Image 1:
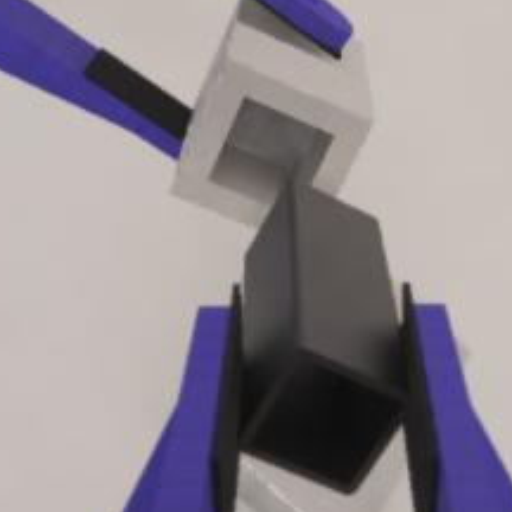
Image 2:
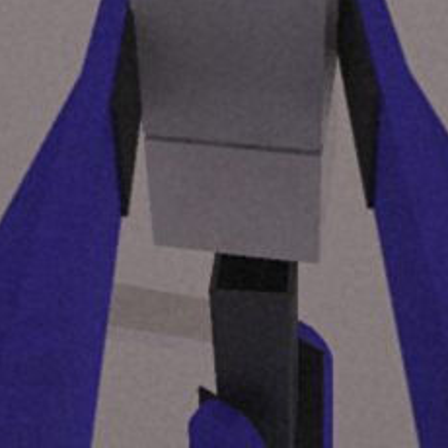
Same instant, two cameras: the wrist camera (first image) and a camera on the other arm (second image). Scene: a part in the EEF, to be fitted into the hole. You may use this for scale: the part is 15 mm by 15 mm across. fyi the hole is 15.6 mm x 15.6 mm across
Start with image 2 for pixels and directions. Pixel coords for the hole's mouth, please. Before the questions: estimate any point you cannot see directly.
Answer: (250, 198)
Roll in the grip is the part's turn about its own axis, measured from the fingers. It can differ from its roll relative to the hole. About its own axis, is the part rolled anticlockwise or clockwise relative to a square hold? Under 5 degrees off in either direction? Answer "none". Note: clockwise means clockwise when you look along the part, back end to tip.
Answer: clockwise
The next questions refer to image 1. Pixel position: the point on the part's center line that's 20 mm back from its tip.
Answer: (316, 307)
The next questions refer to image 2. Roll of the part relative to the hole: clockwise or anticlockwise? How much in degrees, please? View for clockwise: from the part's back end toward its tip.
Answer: 4 degrees clockwise
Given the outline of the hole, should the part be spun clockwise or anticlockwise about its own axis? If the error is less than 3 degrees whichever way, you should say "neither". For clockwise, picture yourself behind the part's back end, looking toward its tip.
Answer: anticlockwise
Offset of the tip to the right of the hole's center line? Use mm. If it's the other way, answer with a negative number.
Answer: 0.5
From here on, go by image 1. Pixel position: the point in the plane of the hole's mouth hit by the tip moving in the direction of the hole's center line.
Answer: (311, 181)
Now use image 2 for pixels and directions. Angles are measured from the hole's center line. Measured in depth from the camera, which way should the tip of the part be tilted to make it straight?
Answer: Away from the camera
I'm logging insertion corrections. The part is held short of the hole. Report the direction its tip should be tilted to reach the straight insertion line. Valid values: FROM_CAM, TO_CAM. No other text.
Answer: FROM_CAM
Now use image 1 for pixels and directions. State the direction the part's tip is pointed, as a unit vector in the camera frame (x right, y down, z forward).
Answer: [-0.06, -0.46, 0.88]
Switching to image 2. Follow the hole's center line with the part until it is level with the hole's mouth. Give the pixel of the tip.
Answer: (252, 166)
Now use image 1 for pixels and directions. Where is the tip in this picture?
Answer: (311, 240)
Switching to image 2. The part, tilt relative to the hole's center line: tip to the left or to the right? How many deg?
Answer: 0 degrees
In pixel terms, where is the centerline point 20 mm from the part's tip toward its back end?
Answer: (257, 334)
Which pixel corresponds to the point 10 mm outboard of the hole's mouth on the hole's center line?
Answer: (251, 242)
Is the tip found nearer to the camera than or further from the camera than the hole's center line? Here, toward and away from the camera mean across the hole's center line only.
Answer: further
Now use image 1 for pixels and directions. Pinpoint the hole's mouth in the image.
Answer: (270, 158)
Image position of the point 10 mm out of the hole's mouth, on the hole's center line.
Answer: (268, 181)
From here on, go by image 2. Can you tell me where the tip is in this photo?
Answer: (254, 263)
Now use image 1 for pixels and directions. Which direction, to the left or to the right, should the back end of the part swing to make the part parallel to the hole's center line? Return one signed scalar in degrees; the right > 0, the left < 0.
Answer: -2
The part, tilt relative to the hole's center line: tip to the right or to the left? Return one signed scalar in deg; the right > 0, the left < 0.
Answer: -2
